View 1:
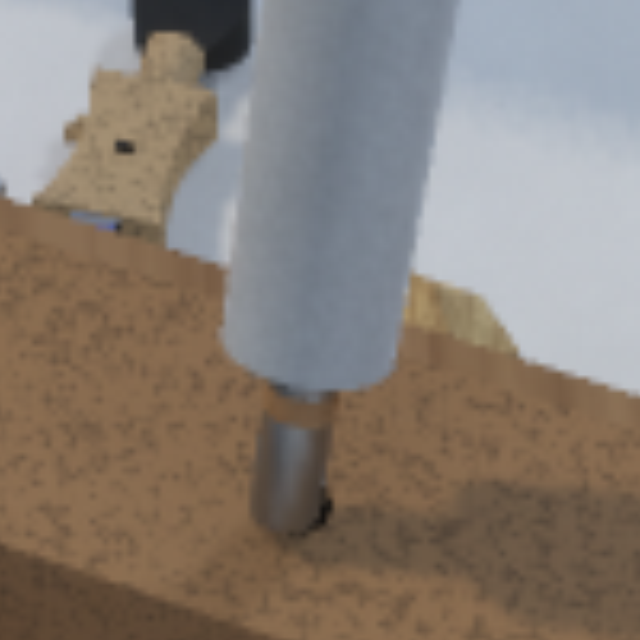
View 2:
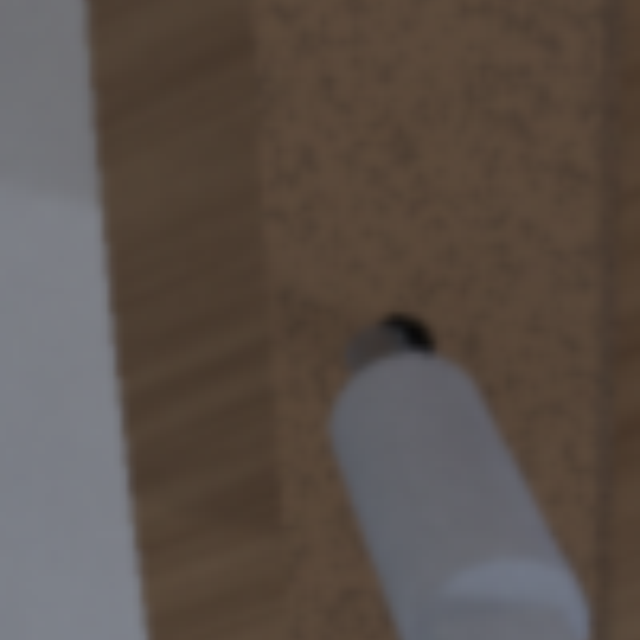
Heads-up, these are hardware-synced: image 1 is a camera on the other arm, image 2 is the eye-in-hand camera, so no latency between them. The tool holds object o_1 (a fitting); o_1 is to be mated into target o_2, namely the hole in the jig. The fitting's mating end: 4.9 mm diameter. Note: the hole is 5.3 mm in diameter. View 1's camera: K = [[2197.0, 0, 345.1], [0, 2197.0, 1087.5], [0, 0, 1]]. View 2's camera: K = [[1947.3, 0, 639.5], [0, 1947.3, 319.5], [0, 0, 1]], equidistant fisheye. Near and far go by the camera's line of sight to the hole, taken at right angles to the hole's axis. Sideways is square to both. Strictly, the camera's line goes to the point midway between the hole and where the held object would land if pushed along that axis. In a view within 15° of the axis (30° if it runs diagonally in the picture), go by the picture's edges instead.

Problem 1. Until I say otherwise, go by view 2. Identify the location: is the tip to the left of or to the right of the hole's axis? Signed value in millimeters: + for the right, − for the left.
-1.7

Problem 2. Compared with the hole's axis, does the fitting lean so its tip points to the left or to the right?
Left

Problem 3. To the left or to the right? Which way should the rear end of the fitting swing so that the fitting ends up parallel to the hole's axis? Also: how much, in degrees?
20.4 degrees left
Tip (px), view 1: [282, 516]
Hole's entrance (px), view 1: [293, 505]
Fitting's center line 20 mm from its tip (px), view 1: [326, 227]
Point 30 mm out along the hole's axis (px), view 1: [278, 145]
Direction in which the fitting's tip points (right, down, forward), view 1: [-0.15, 0.70, 0.69]
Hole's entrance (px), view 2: [401, 345]
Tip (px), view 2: [375, 349]
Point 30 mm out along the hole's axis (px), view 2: [316, 545]
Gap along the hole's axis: 1.0 mm
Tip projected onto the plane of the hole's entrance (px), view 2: [378, 344]
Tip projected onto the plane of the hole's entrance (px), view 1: [283, 526]

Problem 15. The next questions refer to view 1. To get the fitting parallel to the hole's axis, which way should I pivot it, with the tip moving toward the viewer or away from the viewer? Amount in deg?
19.5 degrees away

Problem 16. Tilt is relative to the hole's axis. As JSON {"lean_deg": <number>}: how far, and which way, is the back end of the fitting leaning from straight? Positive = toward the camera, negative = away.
{"lean_deg": -19.5}
